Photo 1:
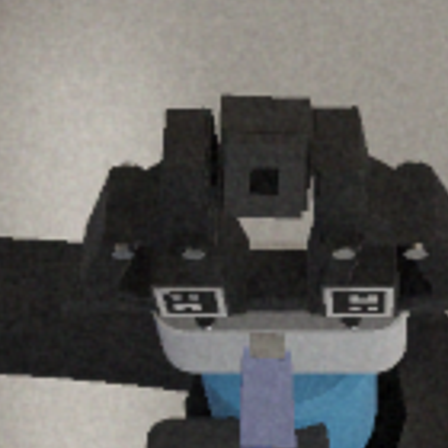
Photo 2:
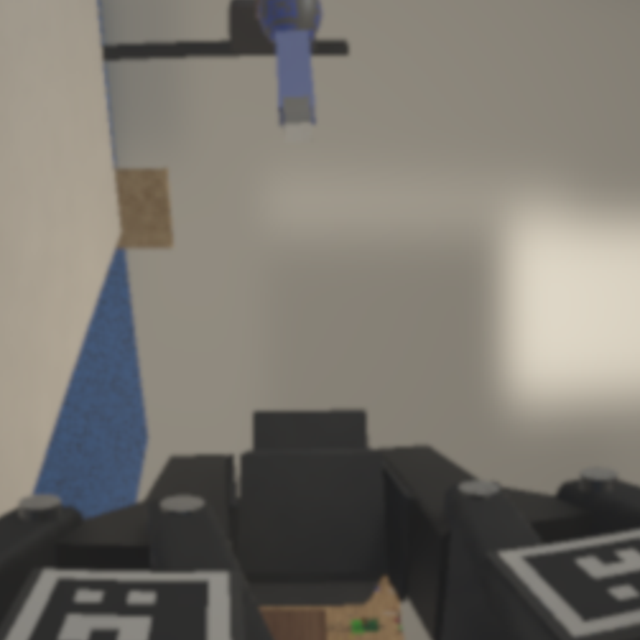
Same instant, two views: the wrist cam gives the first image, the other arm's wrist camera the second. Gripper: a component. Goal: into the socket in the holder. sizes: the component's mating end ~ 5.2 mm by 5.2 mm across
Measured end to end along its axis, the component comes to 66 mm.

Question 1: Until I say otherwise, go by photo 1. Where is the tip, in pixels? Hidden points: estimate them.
(265, 347)

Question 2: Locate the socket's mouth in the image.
(264, 181)

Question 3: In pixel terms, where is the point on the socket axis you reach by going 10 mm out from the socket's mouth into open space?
(264, 202)

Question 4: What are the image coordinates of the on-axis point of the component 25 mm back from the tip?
(266, 436)

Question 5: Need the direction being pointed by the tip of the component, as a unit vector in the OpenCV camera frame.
[0.00, -0.34, 0.94]

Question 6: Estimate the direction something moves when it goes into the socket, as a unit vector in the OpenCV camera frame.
[0.00, -0.34, 0.94]

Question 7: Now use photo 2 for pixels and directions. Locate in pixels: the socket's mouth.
(308, 433)

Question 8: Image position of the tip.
(298, 132)

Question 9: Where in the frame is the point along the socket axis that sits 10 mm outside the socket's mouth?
(307, 373)

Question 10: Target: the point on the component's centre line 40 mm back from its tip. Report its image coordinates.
(291, 20)

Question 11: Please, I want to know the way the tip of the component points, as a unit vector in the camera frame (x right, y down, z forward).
[-0.06, 0.79, -0.61]

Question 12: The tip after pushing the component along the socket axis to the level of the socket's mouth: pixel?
(308, 429)

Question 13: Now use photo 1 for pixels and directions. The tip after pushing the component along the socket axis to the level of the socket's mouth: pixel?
(263, 188)

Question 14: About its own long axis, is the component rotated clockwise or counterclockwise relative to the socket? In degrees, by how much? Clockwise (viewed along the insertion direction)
Unclear from this view: somewhere between 19° clockwise and 11° counterclockwise. A closer look or another angle would help.

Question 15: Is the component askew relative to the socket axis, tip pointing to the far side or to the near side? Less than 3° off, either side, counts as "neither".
neither

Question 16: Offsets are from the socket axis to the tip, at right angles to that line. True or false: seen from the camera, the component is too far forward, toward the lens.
False

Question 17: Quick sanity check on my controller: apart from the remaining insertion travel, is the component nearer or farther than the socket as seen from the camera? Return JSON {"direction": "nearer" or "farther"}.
{"direction": "farther"}

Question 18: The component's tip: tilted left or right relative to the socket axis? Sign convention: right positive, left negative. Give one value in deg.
0

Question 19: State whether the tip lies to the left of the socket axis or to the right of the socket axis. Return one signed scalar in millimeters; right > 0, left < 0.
-0.1

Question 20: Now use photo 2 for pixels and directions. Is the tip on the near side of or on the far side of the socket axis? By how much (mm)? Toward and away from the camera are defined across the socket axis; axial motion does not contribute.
near side, 1.5 mm
